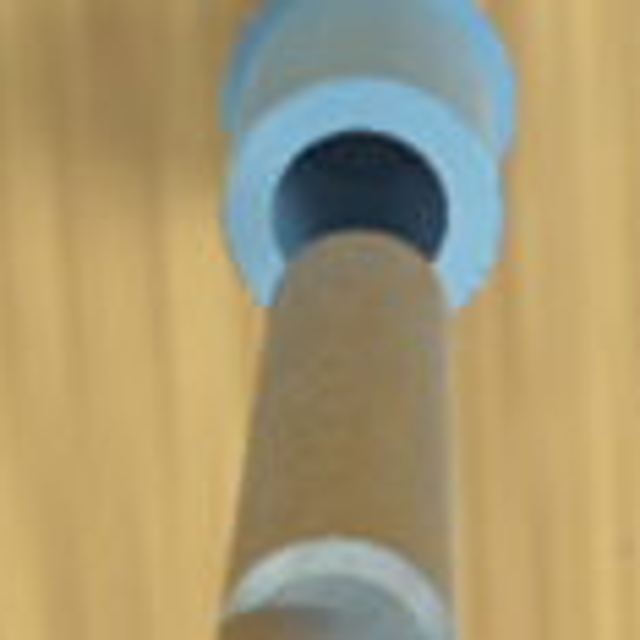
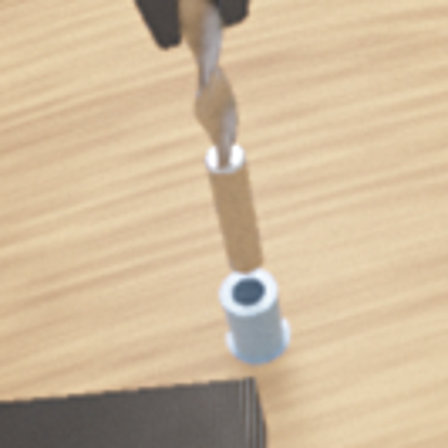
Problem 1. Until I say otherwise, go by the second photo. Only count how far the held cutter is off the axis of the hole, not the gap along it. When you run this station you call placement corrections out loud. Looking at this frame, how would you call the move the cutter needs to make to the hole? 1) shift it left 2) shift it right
1
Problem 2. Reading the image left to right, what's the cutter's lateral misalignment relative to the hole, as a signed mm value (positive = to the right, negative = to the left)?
+2 mm
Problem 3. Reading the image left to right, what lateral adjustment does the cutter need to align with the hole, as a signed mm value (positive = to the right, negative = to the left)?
-2 mm
